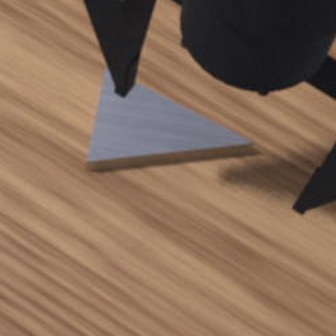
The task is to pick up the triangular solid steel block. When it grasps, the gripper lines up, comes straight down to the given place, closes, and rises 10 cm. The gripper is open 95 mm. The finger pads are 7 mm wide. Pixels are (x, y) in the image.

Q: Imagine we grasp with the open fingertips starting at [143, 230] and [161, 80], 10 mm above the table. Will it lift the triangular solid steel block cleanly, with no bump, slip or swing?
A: Yes
